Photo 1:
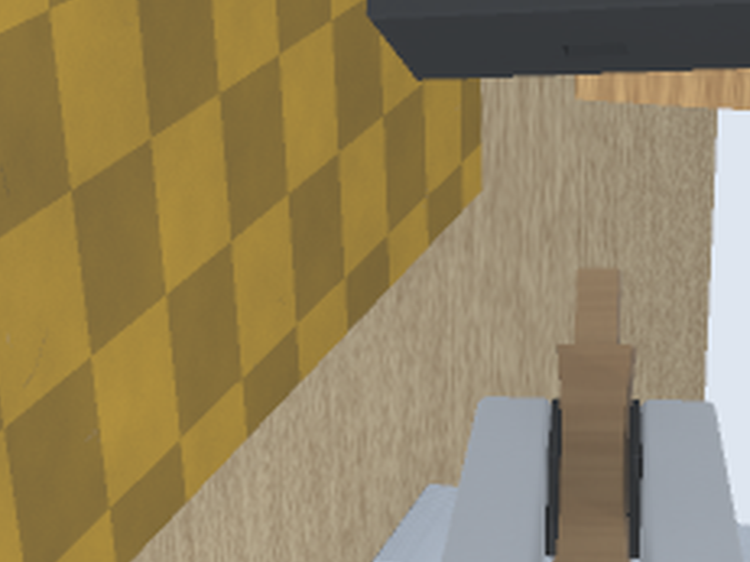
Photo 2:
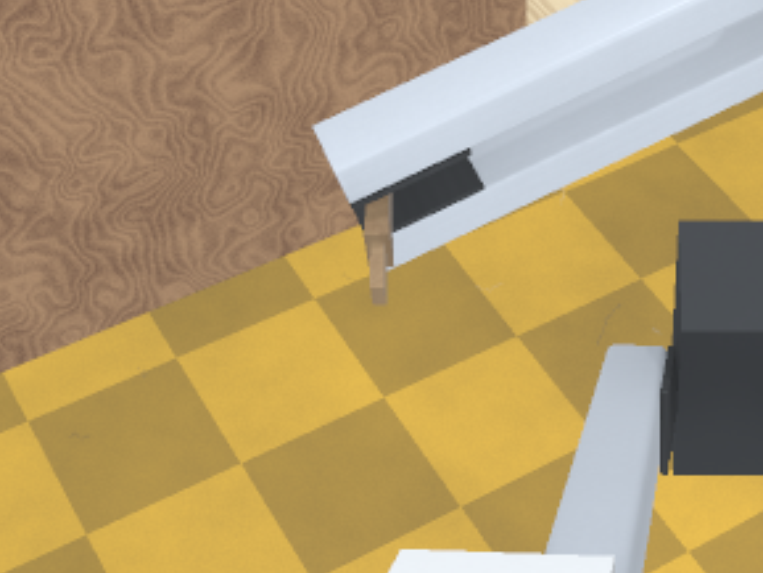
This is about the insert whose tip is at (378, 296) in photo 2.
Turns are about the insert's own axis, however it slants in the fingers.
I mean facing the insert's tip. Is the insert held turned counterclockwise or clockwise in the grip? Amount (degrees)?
clockwise, 11°
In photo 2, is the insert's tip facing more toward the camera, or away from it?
toward
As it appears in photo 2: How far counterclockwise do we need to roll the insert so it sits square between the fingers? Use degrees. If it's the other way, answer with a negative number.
11
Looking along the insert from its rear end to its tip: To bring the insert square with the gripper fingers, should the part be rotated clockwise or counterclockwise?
clockwise
